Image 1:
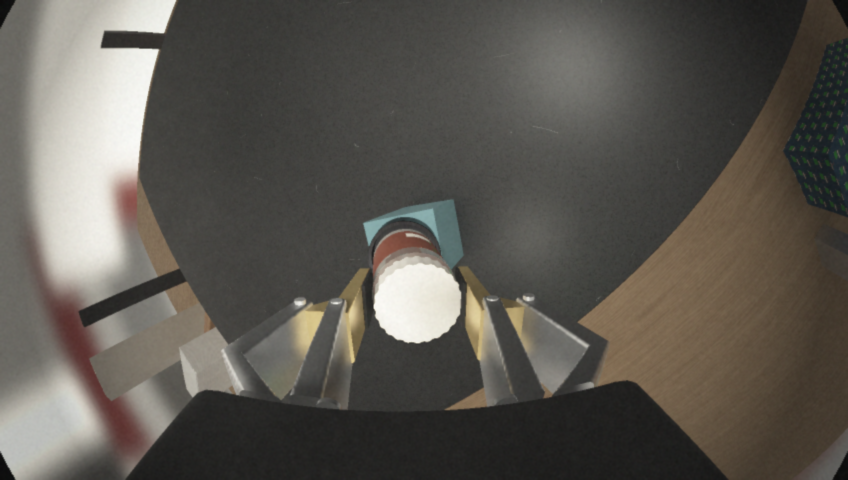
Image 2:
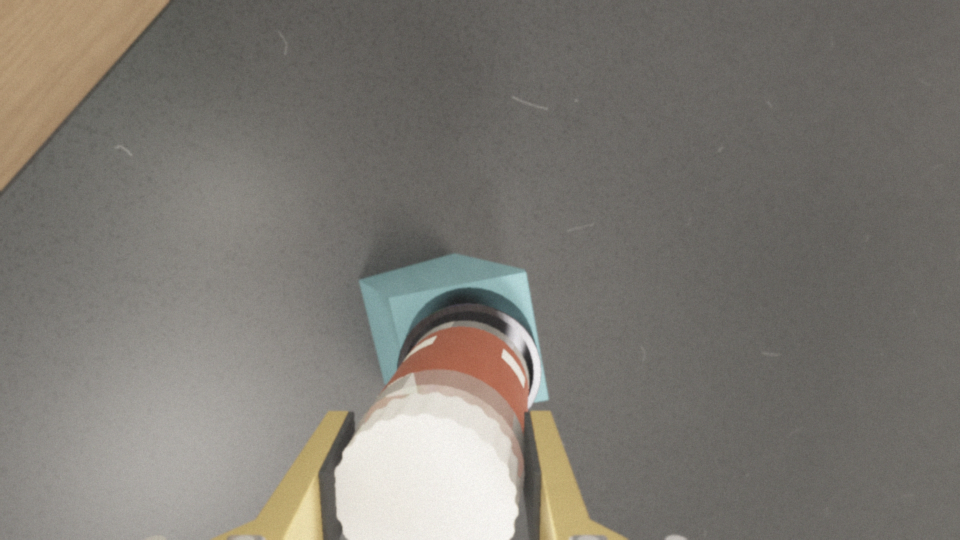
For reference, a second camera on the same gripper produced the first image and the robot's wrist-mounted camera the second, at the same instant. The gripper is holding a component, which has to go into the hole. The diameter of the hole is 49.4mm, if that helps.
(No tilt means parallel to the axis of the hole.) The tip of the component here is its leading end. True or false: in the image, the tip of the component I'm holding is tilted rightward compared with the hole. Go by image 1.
False

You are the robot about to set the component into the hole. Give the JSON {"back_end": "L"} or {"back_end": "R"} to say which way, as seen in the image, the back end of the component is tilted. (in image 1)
{"back_end": "R"}

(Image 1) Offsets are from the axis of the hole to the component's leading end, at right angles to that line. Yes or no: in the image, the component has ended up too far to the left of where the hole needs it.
No

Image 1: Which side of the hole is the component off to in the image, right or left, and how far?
Right, 1 mm

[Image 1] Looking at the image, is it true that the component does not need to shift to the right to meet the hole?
Yes

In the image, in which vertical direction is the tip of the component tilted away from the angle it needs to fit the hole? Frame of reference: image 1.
Up

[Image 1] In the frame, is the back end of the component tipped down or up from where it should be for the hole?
down

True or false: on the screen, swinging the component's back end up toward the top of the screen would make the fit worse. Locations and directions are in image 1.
False
